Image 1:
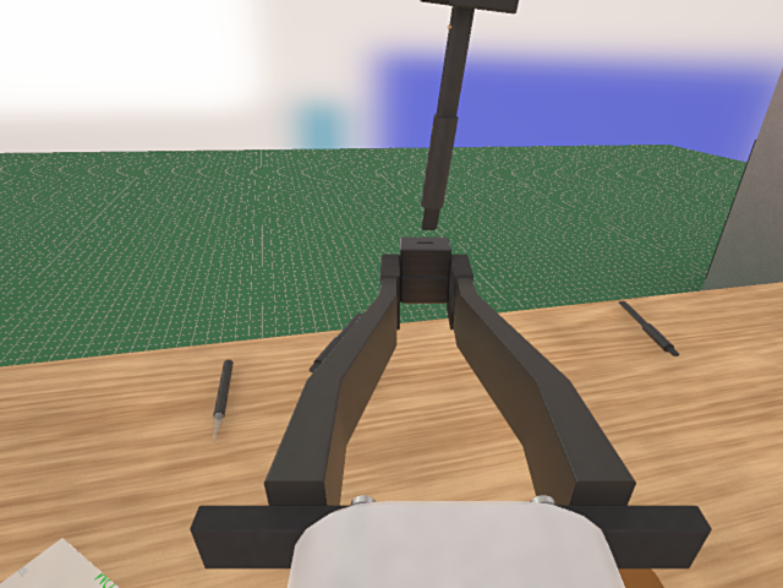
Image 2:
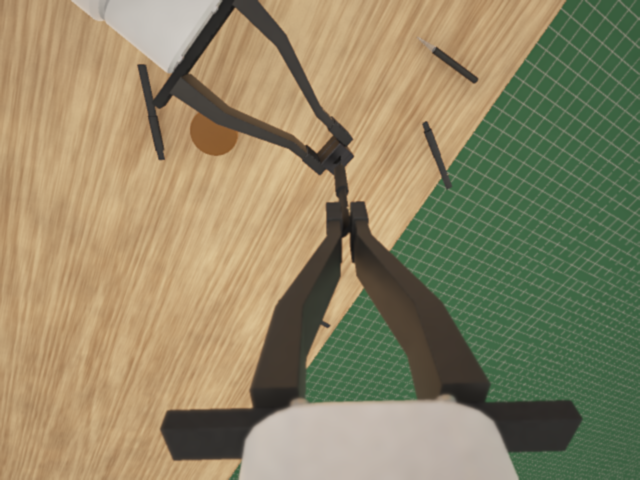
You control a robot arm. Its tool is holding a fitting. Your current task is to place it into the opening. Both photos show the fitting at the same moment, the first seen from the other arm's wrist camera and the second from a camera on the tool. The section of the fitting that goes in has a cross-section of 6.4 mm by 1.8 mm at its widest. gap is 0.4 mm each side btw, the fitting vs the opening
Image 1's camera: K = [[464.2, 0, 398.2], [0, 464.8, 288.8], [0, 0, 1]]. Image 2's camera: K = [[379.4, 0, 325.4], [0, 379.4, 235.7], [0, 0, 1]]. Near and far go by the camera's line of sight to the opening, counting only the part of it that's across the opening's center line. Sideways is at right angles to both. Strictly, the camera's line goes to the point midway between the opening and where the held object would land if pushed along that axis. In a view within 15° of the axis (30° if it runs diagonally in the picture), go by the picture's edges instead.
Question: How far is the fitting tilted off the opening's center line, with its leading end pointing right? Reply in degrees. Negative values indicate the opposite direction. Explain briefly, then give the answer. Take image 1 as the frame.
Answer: Leading end at (428, 229)
50 mm back along its center line: (450, 91)
If it were straight, that would be at (432, 88)
The difference has a component of 17.7 px right
At about 2.99 px/mm, that's 17.7 / 2.99 = 5.9 mm
Its back end leans asin(5.9 / 50) = 7° that way, so its leading end points left
=> -7

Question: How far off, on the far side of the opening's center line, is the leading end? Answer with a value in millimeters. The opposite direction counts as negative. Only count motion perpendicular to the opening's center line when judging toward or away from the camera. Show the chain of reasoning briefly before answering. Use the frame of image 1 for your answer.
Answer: Image 1: leading end at (428, 229), opening at (425, 242)
Image 2: leading end at (339, 165), opening at (337, 160)
Let g be the gap along the axis, d the offset away from image 1's camera, and s the offset to the right in image 1
s ≈ 1.1 mm
In image 1 it looks 5.2 mm out along the axis: 0.94 g + 0.35 d = 5.2
In image 2 it looks 2.9 mm out along the axis: 0.38 g + 0.89 d + 0.24 s = 2.9
Solving: g = 5.3 mm, d = 0.7 mm
=> +0.7

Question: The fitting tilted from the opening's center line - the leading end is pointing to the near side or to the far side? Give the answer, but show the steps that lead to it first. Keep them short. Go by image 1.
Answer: If it were straight, the fitting would be seen about 71° from end-on
It's seen about 66° from end-on
Its back end leans 71 - 66 = 5° to the near side, so its leading end points to the far side
=> Far side

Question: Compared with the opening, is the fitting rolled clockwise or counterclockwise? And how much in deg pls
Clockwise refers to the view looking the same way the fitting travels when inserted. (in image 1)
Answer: Counterclockwise, 15°
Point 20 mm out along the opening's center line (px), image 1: (426, 192)
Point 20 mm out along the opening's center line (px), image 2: (343, 171)
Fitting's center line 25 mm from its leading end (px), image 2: (340, 180)
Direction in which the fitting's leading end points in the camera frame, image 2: [-0.01, -0.53, 0.85]
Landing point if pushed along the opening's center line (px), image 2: (337, 162)
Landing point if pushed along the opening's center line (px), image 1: (427, 242)

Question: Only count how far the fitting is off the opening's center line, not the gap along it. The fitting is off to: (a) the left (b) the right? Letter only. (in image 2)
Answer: a

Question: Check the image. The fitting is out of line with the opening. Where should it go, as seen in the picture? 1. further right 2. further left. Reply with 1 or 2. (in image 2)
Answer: 1
